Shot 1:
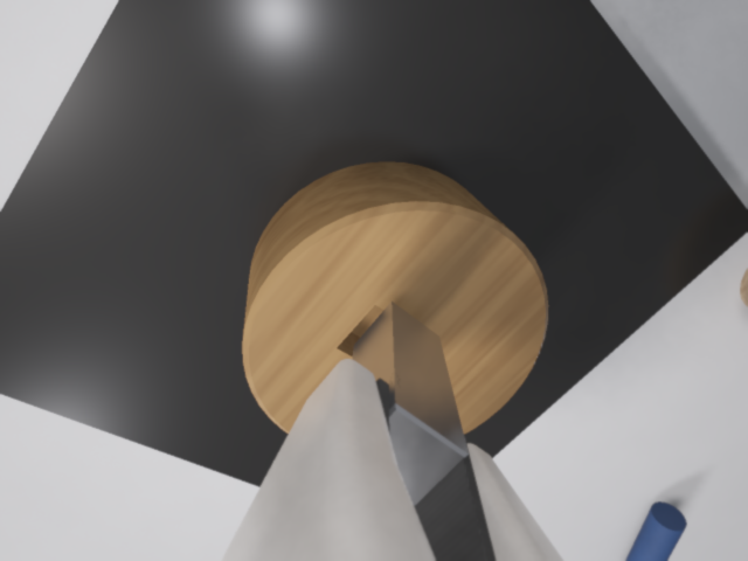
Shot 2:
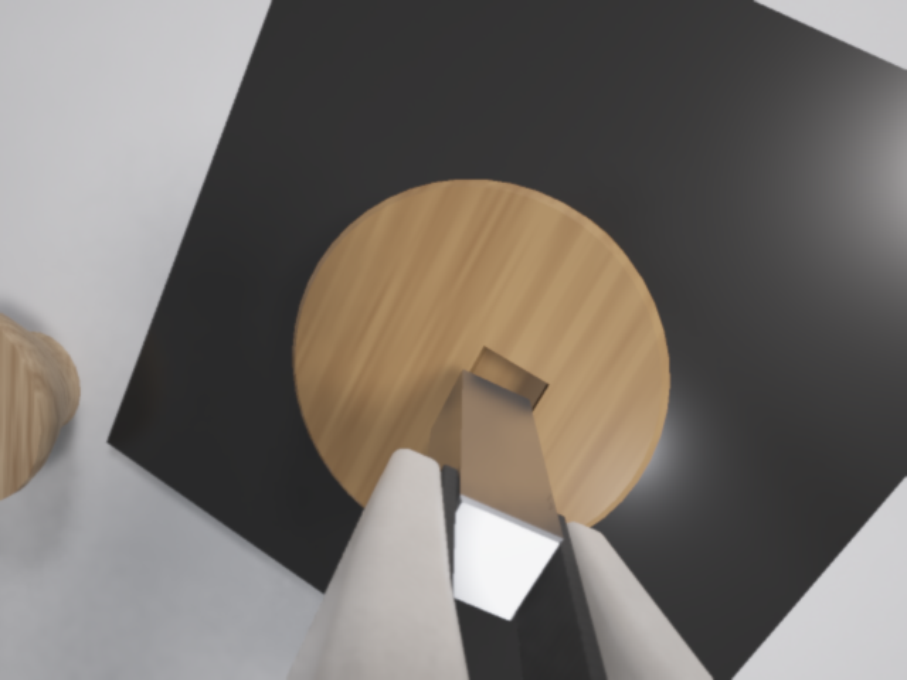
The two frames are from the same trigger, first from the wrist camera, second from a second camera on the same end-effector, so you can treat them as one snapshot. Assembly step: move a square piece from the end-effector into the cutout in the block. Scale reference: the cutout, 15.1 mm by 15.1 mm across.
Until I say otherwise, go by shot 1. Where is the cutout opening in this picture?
(378, 340)
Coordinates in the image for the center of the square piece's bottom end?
(396, 339)
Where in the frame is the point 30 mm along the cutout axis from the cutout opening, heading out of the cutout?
(407, 433)
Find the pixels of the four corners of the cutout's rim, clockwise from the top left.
(375, 304), (420, 333), (382, 373), (336, 348)
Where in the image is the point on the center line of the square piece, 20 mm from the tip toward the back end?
(398, 383)
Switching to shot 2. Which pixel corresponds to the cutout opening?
(498, 395)
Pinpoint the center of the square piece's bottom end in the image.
(479, 413)
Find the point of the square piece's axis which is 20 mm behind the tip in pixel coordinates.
(482, 467)
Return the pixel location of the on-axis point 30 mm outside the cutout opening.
(462, 450)
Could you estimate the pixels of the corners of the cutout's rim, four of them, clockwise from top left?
(483, 345), (549, 384), (512, 445), (449, 406)
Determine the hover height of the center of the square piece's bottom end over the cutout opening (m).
0.0032
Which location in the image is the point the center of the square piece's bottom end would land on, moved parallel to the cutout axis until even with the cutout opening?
(482, 408)
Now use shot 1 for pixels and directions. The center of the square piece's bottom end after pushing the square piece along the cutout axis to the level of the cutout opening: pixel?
(393, 331)
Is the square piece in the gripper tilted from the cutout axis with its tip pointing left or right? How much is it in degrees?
8.0 deg right
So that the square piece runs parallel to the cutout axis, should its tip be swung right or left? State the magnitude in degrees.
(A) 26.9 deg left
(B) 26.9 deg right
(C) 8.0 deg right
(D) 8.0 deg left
D
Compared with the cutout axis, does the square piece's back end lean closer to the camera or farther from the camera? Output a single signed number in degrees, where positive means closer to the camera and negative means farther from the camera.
13.6
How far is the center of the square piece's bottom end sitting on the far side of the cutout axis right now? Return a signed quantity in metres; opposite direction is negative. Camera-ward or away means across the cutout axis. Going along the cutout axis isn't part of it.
-0.0011
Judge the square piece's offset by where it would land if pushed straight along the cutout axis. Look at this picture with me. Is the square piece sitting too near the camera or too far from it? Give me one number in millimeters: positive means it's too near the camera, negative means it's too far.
+1.1 mm
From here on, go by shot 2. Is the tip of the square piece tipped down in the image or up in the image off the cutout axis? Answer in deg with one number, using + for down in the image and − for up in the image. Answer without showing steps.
-8.1
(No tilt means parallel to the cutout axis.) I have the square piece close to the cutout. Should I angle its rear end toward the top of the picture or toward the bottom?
Top
